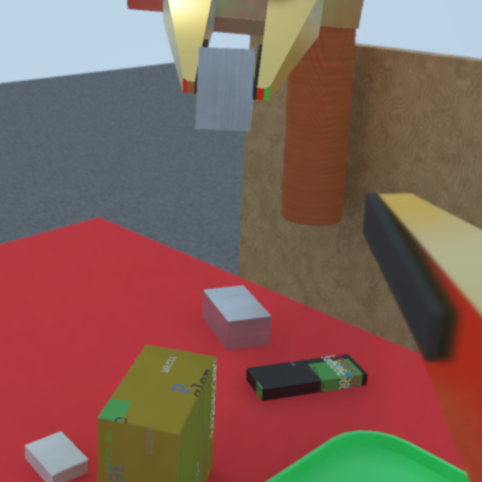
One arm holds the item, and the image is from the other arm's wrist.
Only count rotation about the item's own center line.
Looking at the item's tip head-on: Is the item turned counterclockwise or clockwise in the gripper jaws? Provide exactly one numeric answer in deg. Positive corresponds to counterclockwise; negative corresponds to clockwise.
3
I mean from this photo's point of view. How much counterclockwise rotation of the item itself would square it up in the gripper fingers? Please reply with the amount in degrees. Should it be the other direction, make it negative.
-3
